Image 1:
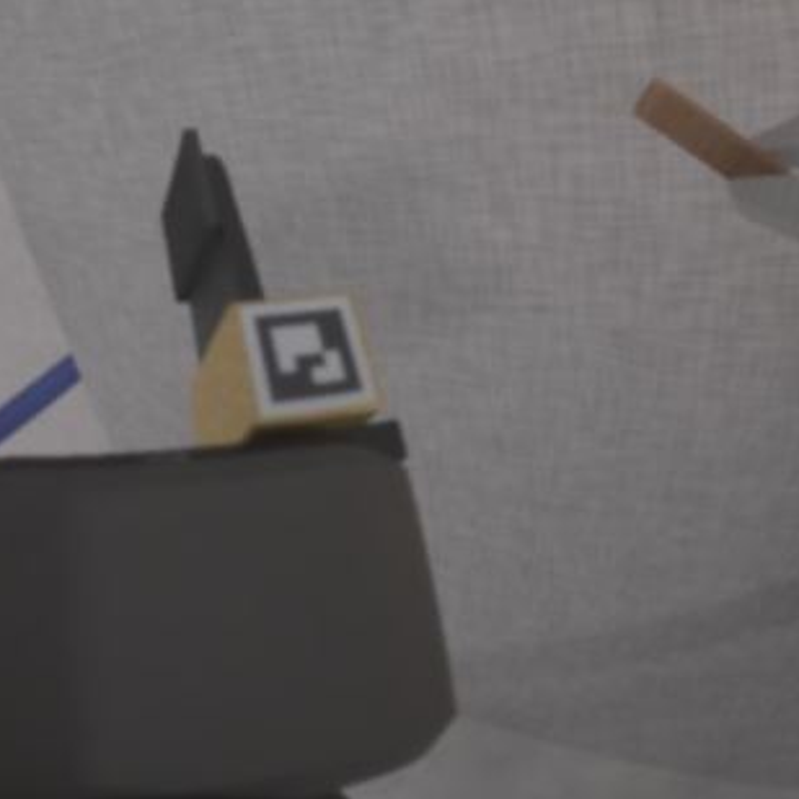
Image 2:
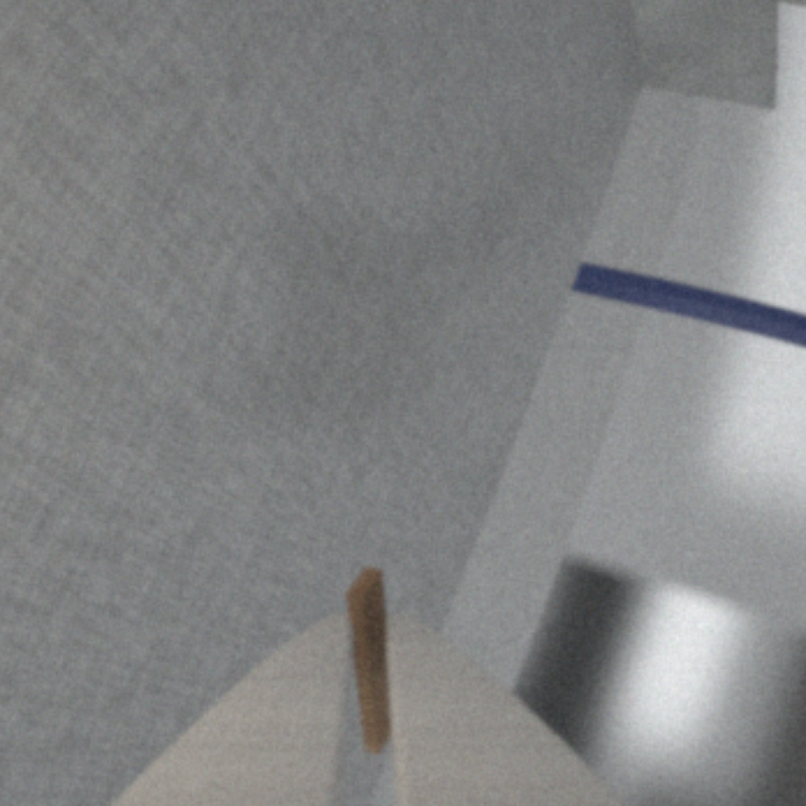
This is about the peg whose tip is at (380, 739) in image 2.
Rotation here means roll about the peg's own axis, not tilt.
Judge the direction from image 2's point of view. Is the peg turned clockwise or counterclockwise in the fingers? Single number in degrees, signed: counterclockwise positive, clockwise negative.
-27

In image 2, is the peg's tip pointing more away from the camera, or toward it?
Away

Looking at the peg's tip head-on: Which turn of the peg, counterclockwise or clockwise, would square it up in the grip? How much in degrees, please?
27° clockwise

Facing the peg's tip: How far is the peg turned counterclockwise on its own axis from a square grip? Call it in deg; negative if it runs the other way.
27
